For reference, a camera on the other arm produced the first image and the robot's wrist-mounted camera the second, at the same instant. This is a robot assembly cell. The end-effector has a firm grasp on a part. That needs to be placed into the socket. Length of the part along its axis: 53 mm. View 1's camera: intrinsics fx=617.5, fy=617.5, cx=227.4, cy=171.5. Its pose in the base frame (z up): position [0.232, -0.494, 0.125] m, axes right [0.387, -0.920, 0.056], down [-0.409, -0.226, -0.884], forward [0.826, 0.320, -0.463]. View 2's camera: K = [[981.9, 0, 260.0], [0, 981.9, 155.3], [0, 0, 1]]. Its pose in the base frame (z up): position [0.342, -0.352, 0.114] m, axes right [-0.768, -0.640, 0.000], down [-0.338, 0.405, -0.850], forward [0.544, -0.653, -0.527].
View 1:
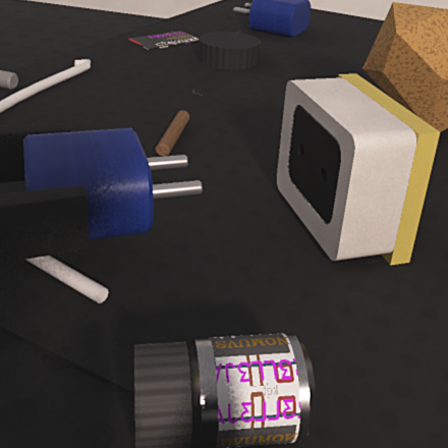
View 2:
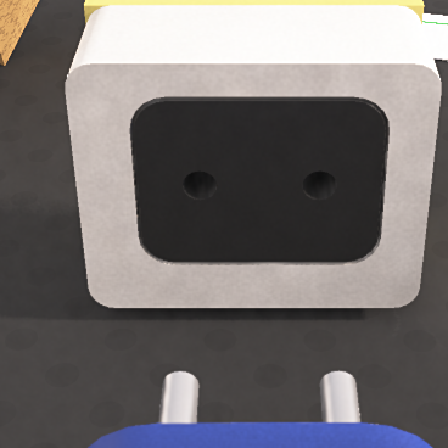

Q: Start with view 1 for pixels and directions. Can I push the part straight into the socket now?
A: Yes. It's lined up and straight, so guide it straight in.

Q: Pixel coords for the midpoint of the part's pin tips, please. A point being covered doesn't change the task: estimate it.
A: [193, 173]

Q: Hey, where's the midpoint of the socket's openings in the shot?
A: [311, 162]

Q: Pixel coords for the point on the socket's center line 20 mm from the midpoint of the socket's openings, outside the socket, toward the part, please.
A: [258, 167]

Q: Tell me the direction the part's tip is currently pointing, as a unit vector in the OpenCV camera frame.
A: [0.95, -0.09, 0.29]

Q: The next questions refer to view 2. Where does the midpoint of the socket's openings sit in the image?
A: [259, 185]

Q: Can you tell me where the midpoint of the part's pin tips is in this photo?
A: [259, 381]

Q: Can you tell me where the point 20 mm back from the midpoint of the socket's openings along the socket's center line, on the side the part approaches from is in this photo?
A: [259, 263]

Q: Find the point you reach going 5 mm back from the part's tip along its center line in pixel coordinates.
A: [259, 412]

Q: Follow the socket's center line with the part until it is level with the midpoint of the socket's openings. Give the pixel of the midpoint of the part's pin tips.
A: [259, 185]

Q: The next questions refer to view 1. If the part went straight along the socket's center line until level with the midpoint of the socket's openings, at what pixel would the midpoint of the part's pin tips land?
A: [311, 162]

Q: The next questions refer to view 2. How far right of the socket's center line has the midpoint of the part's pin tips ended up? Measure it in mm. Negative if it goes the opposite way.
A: 0.0
